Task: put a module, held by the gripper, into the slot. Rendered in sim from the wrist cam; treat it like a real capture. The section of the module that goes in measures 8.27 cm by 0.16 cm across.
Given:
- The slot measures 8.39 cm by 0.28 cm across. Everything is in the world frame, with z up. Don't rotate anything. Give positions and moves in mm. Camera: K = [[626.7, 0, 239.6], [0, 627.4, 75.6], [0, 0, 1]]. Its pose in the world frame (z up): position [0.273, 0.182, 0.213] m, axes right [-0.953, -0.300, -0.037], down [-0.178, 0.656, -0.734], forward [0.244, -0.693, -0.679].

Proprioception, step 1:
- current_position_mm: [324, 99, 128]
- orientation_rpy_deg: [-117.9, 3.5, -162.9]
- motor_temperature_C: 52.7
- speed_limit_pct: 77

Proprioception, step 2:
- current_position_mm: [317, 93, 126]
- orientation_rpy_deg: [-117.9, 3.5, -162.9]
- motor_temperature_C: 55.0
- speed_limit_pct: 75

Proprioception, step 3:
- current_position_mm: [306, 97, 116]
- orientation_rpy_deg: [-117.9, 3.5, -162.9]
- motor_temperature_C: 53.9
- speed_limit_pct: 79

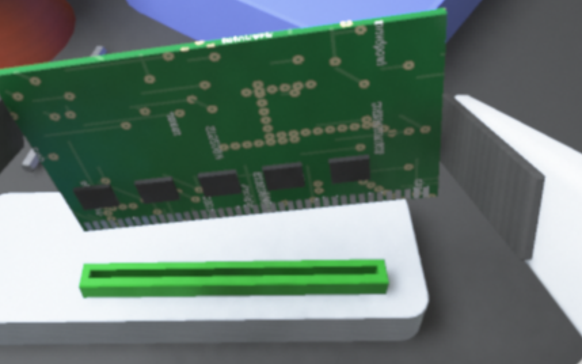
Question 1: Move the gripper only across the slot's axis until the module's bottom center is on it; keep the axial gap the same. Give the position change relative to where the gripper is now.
[10, -7, 0]
